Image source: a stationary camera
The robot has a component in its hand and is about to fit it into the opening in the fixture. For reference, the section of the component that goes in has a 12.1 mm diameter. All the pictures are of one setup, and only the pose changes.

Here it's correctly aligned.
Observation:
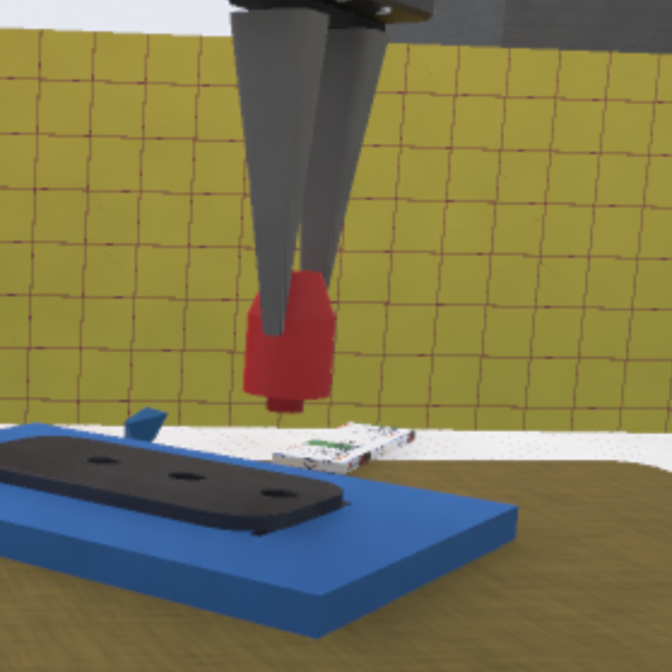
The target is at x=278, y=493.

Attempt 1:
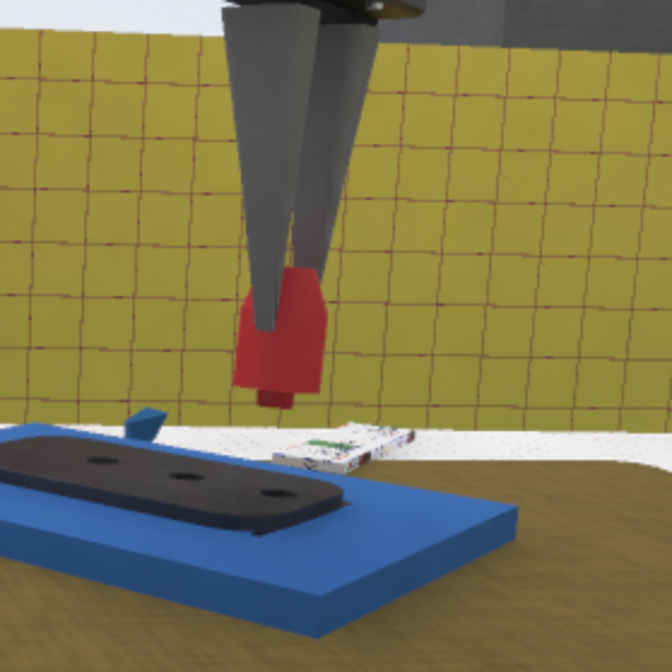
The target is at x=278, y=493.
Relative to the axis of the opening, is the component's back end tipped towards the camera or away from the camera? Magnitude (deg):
4.7 degrees away

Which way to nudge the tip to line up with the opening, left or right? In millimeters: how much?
3.4 mm right

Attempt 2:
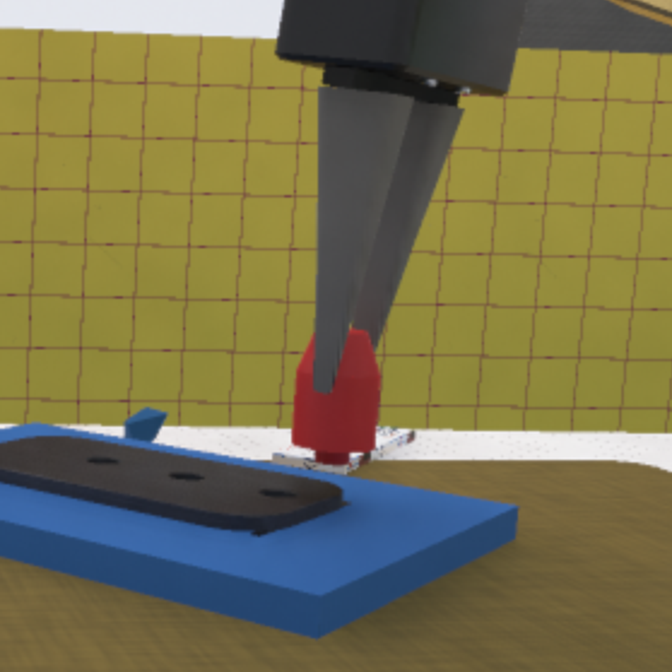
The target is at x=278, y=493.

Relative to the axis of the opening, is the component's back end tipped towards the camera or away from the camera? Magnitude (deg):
0.0 degrees

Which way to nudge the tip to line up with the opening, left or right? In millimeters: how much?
16.5 mm left

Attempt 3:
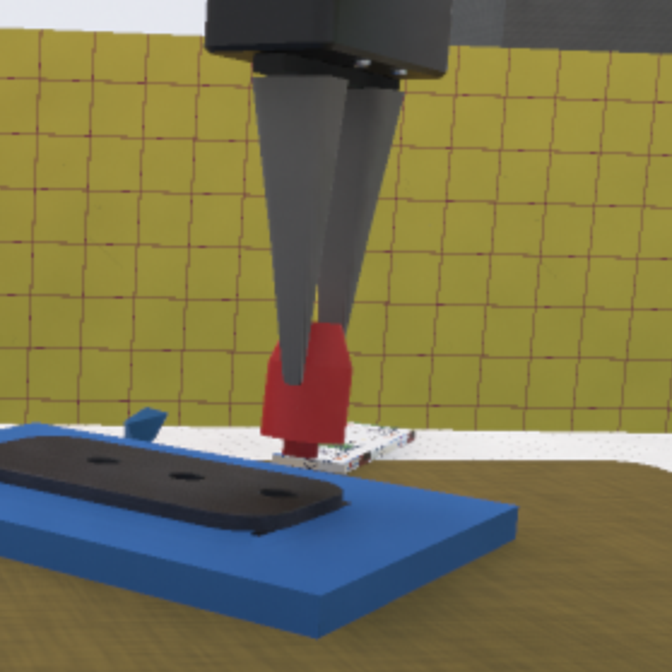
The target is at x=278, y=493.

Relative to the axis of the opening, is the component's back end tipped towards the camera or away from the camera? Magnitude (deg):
5.8 degrees away

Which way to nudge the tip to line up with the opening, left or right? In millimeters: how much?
6.0 mm left

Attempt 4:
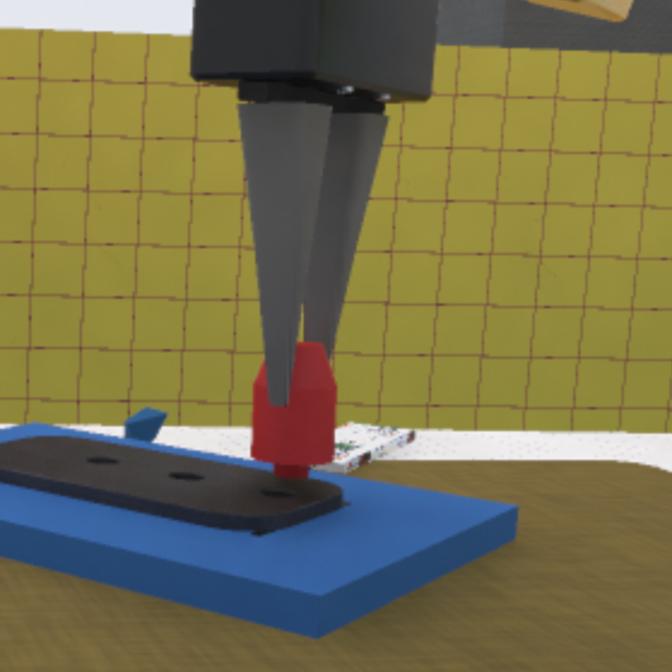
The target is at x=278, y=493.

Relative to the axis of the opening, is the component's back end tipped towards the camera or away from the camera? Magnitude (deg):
1.4 degrees away

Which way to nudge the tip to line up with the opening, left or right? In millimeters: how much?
3.7 mm left

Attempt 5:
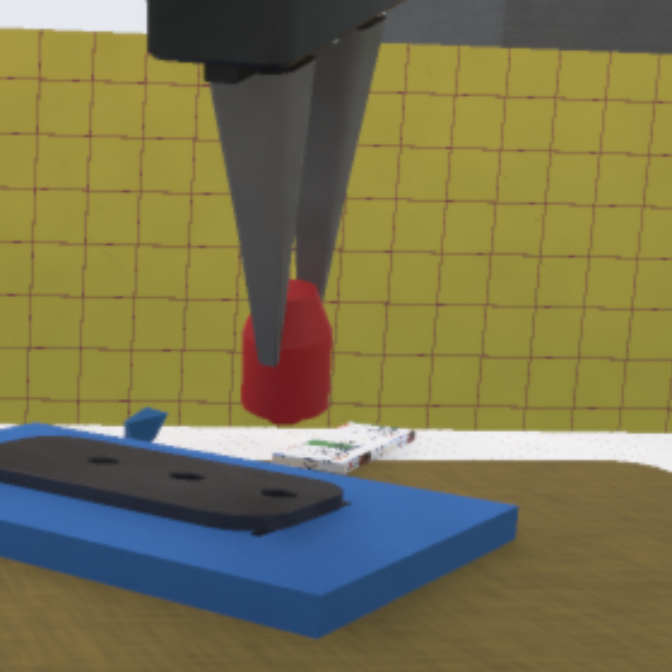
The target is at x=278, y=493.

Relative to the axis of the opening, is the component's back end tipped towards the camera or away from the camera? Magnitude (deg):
19.4 degrees towards

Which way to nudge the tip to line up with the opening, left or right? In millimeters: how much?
0.0 mm

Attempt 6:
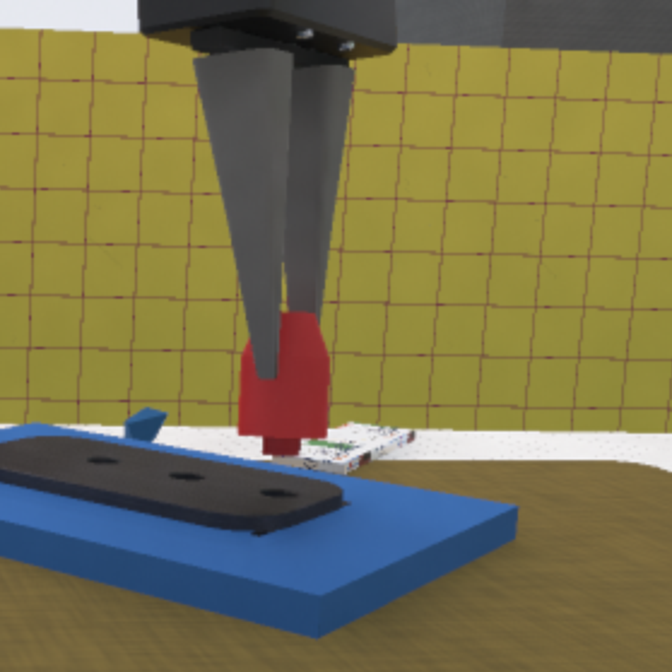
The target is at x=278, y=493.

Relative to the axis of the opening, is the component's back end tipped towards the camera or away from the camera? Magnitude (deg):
8.8 degrees away

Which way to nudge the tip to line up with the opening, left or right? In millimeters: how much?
0.2 mm right

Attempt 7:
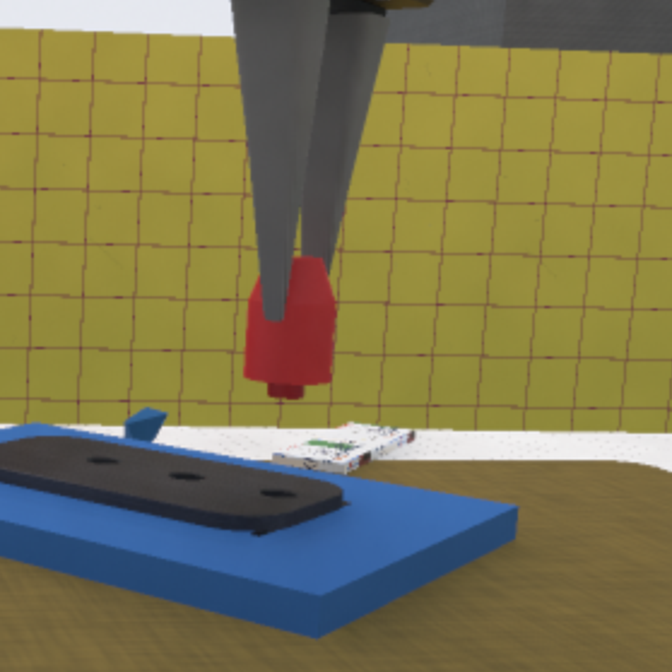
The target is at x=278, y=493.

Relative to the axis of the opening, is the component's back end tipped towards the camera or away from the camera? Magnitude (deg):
0.0 degrees

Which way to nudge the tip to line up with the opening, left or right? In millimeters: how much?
0.1 mm right
